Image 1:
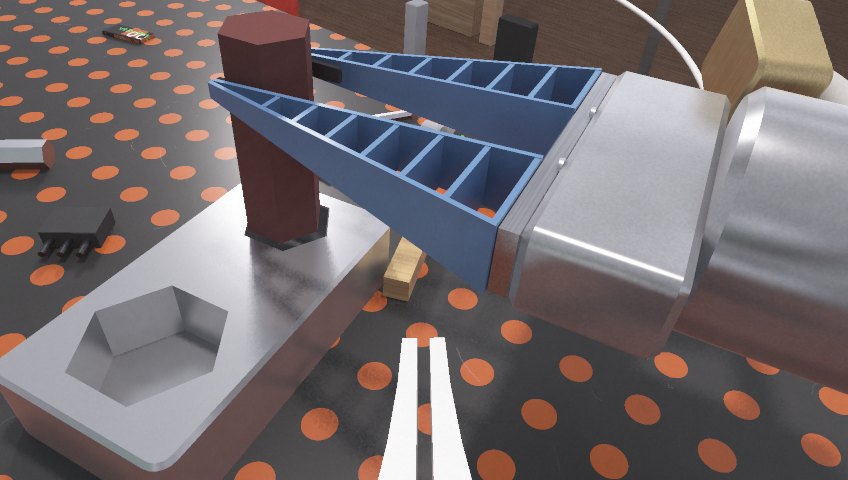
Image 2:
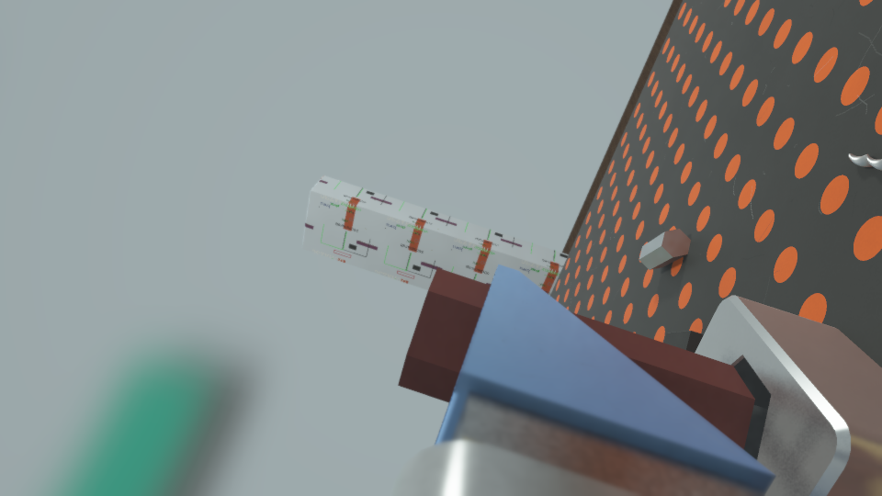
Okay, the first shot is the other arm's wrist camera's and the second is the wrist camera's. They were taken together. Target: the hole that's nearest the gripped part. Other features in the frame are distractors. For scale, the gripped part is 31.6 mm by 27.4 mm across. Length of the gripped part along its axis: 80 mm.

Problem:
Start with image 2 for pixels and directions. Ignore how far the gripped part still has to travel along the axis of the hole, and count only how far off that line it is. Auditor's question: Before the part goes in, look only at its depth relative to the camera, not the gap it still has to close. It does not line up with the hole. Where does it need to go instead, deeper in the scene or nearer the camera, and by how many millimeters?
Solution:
Nearer the camera, 1.1 mm
